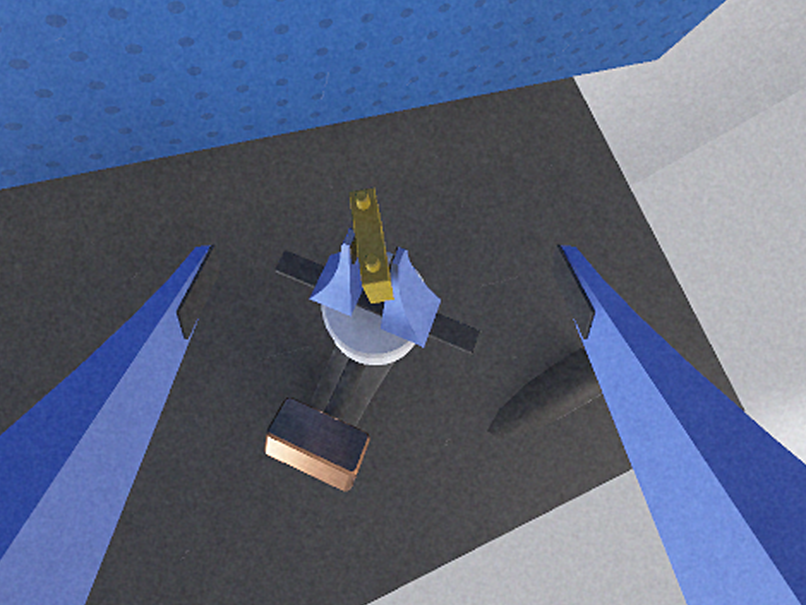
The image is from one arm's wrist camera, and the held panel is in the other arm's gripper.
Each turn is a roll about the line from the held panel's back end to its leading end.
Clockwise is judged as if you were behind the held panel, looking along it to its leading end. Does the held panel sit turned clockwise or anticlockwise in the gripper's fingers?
Clockwise
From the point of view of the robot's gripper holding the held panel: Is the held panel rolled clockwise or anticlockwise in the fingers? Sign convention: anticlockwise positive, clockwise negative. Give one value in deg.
-32
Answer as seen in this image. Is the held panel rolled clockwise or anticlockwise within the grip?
Anticlockwise
